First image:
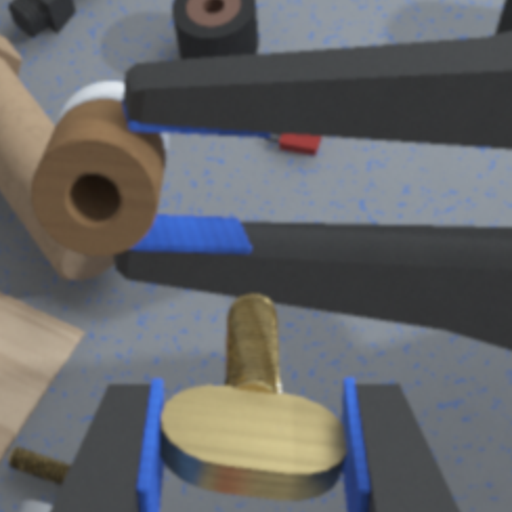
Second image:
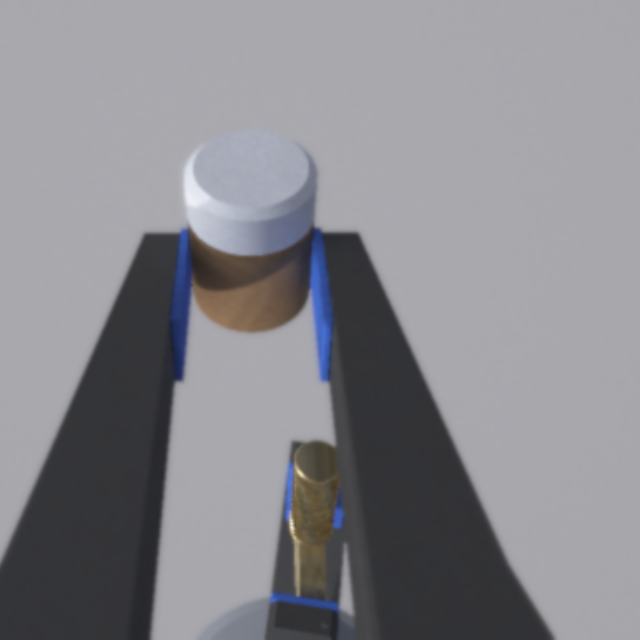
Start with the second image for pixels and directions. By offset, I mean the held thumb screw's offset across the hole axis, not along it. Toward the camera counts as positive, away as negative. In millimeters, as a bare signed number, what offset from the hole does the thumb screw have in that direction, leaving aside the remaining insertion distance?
26.4
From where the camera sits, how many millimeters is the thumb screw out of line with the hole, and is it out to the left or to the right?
12.4 mm, to the right
